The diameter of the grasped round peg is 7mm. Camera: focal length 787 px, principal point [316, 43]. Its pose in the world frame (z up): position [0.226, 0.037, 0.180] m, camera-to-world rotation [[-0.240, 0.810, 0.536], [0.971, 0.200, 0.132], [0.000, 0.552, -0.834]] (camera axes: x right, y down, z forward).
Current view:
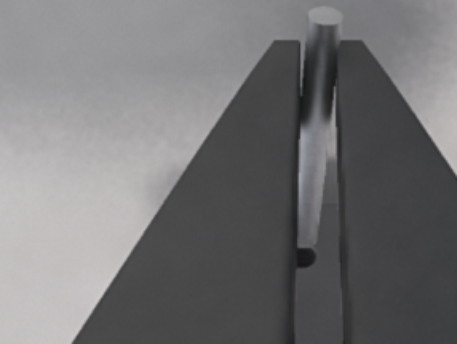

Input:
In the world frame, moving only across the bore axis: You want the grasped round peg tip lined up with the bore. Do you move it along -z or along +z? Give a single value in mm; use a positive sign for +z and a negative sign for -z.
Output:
-5.6
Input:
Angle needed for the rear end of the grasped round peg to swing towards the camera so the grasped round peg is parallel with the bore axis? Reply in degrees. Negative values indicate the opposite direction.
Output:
0
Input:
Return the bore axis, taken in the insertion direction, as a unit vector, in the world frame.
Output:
[0.97, 0.24, 0.00]
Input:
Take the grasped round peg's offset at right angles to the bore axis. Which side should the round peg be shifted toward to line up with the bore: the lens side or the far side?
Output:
the far side
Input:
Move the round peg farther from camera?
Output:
Yes
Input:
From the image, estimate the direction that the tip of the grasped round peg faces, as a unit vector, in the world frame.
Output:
[0.99, 0.16, 0.01]
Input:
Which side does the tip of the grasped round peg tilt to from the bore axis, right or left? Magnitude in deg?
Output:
left, 5°
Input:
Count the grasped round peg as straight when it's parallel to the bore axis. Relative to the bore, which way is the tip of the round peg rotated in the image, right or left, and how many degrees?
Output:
Left, 5 degrees
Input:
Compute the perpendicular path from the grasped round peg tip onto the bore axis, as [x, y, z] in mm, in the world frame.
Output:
[0.2, -0.6, -5.6]
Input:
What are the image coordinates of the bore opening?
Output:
[301, 255]
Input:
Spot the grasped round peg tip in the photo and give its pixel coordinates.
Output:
[303, 237]
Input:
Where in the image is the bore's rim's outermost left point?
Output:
[286, 255]
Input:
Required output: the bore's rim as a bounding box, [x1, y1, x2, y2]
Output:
[286, 244, 315, 266]
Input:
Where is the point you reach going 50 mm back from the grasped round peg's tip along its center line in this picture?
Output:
[320, 67]
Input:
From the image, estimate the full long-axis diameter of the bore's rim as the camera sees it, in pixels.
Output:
29 px
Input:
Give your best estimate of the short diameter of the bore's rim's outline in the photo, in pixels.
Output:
23 px
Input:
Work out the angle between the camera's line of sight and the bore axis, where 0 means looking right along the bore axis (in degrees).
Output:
41°
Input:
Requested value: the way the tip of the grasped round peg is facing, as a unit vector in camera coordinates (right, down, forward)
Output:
[-0.08, 0.84, 0.54]
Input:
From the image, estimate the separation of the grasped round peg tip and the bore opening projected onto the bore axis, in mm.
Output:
12.8 mm
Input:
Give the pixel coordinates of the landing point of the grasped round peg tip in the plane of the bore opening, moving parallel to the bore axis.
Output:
[303, 272]
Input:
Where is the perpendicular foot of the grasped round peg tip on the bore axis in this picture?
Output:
[300, 219]
